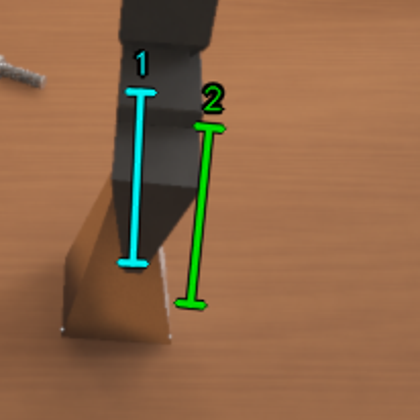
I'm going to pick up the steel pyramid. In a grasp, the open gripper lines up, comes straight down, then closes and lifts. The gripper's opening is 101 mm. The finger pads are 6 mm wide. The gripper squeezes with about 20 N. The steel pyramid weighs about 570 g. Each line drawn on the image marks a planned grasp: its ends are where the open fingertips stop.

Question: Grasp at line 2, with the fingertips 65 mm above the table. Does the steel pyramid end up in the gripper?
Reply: No
